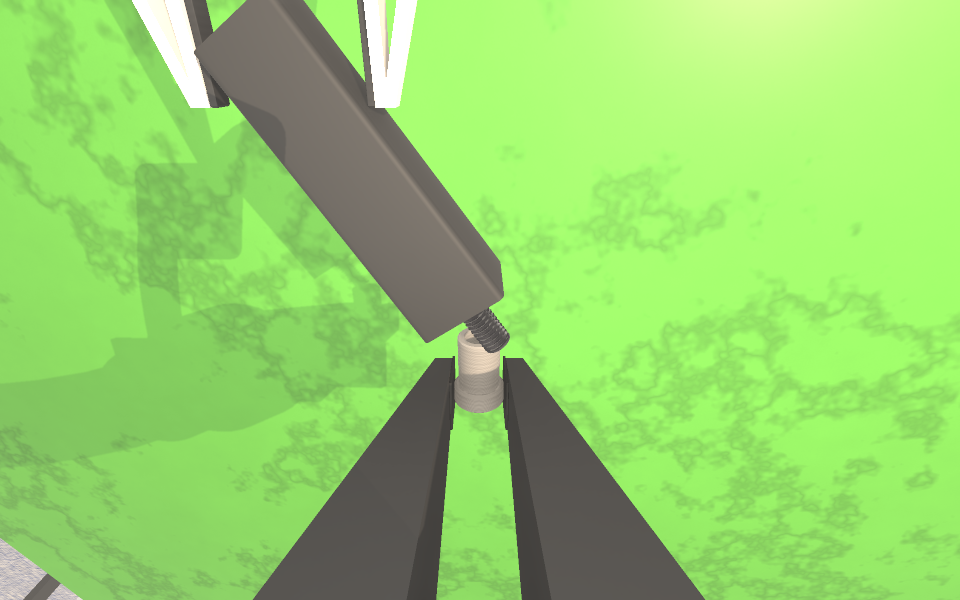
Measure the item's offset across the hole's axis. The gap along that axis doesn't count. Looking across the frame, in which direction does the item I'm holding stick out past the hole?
To the right.

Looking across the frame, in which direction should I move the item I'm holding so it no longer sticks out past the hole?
To the left.

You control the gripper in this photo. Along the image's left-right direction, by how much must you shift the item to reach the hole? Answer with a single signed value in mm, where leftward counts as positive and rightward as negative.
+5.6 mm

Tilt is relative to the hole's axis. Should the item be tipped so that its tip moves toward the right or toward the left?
Its tip should move toward the left.

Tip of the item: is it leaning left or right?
Right.

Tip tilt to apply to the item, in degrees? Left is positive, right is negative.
+34°

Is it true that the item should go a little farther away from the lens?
Yes
